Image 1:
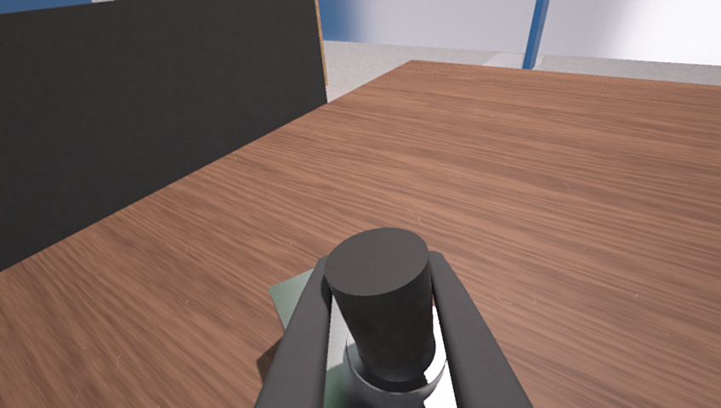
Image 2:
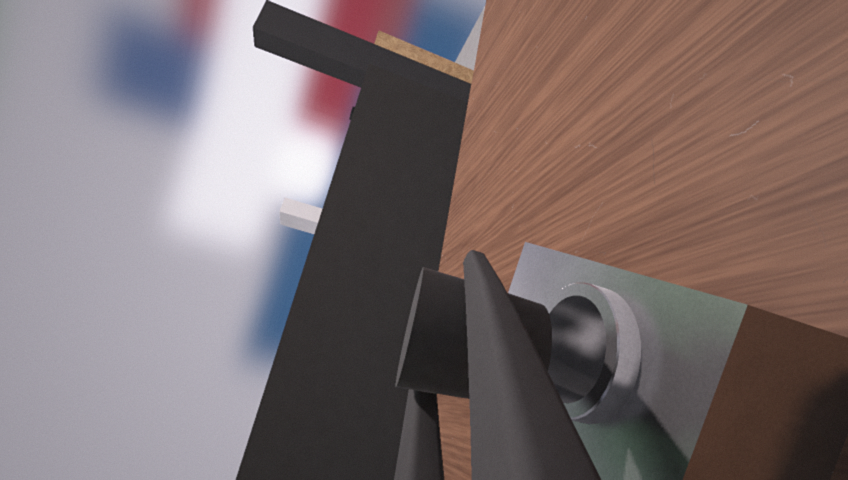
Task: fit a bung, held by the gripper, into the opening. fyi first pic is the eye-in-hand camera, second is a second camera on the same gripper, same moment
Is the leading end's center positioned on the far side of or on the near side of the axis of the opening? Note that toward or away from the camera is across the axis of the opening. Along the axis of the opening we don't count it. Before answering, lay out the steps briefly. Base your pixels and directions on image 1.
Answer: Image 1: leading end at [394, 333], opening at [395, 341]
Image 2: leading end at [531, 353], opening at [567, 346]
Let g be the gap along the axis, d the offset away from image 1's camera, and s the offset to the right in image 1
s ≈ -0.4 mm
In image 1 it looks 2.4 mm out along the axis: 0.52 g + 0.85 d = 2.4
In image 2 it looks 8.6 mm out along the axis: 0.81 g + 0.4 d - 0.43 s = 8.6
Solving: g = 12.9 mm, d = -5.1 mm
Final answer: Near side
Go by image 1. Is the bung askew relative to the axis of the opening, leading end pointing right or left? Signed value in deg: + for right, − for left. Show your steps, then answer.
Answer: Leading end at [394, 333]
30 mm back along its center line: [377, 264]
If it were straight, that would be at [394, 272]
The difference has a component of 17.2 px left
At about 3.44 px/mm, that's 17.2 / 3.44 = 5.0 mm
Its back end leans asin(5.0 / 30) = 10° that way, so its leading end points right
Final answer: +10
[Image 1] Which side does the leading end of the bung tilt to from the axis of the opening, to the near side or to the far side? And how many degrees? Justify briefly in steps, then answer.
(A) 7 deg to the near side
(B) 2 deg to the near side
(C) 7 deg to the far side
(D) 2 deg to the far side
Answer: Leading end at [394, 333]
30 mm back along its center line: [377, 264]
If it were straight, that would be at [394, 272]
The difference has a component of 9.4 px to the far side
At about 2.56 px/mm, that's 9.4 / 2.56 = 3.7 mm
Its back end leans asin(3.7 / 30) = 7° that way, so its leading end points to the near side
Final answer: A
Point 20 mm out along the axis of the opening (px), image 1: [395, 307]
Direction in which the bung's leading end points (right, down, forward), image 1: [0.22, 0.86, 0.46]
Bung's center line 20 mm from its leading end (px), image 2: [457, 336]
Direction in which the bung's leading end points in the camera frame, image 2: [0.97, 0.23, 0.03]
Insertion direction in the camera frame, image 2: [0.93, 0.28, 0.23]
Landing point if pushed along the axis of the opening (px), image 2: [572, 363]
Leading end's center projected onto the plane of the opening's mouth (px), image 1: [394, 354]
